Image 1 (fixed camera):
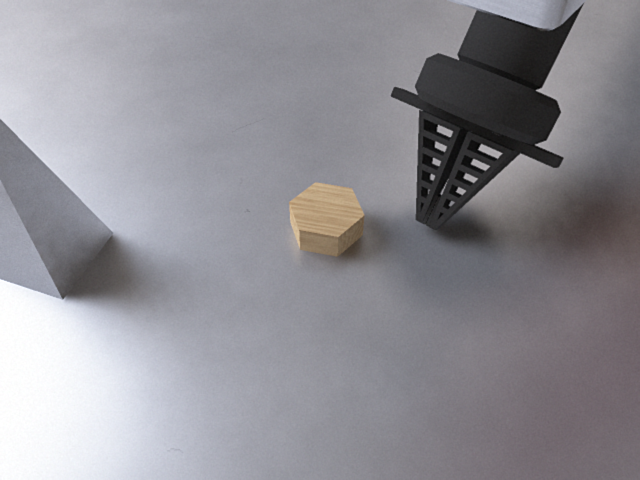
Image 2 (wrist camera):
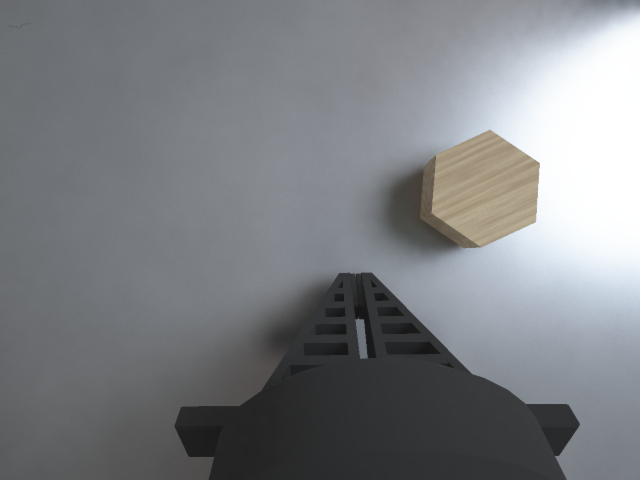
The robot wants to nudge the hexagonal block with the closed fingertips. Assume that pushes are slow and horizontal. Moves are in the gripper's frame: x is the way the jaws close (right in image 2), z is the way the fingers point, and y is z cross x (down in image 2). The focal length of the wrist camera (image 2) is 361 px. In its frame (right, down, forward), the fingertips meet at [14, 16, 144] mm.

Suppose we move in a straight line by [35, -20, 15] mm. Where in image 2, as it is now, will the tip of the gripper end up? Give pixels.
[441, 214]

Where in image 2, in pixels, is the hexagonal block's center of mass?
[476, 192]

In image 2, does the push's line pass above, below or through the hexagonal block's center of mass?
Through it

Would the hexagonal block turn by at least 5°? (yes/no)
no
